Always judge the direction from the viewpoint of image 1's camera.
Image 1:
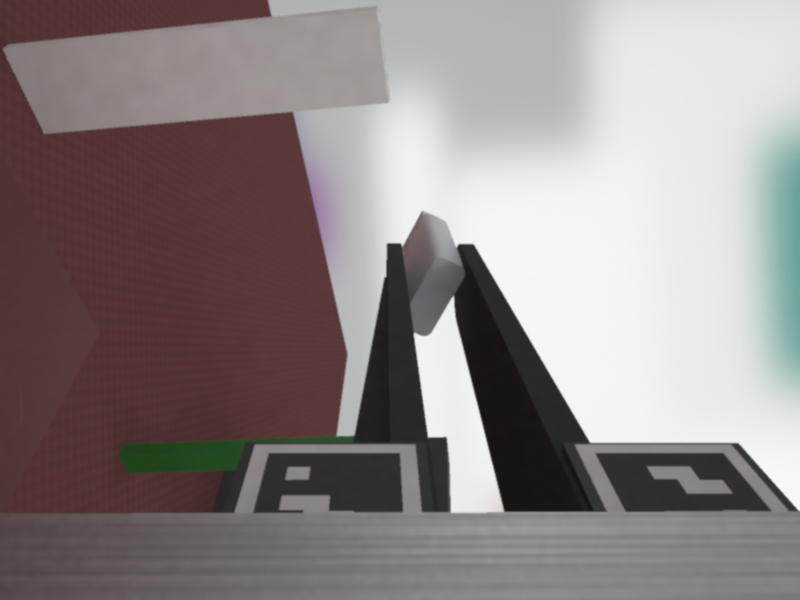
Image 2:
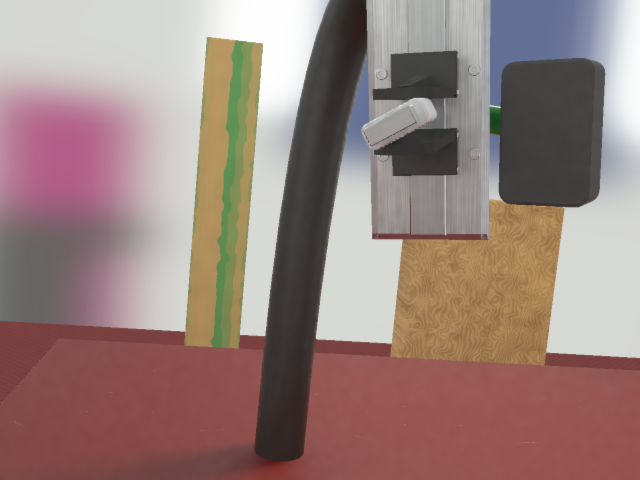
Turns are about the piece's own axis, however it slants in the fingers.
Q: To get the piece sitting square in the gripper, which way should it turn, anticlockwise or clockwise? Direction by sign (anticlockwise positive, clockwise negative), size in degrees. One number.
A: +26
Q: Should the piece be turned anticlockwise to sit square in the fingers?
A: Yes
